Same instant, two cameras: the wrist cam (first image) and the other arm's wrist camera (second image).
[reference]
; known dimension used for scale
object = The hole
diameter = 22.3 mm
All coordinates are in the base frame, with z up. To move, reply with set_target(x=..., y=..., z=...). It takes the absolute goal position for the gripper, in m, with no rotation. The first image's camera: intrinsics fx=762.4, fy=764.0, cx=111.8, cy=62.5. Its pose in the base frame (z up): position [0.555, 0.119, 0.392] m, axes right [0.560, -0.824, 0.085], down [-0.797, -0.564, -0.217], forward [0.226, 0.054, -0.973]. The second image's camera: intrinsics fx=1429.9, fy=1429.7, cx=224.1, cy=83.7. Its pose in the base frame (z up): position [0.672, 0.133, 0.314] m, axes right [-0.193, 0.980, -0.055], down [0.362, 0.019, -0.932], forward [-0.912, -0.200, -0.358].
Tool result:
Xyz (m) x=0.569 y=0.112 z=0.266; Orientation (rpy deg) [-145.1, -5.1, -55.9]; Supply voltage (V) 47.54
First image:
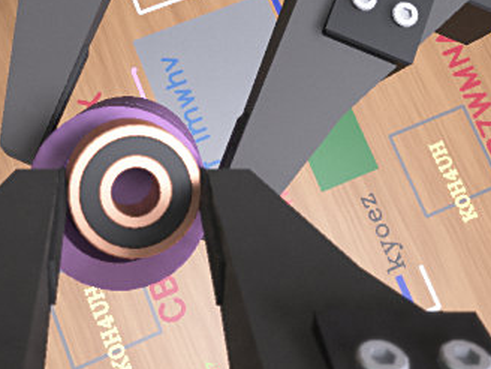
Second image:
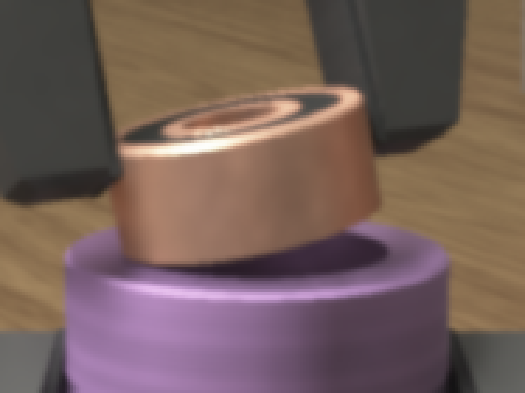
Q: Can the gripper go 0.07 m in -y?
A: set_target(x=0.569, y=0.042, z=0.266)
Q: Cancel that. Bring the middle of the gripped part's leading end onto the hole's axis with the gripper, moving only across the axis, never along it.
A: set_target(x=0.565, y=0.112, z=0.265)
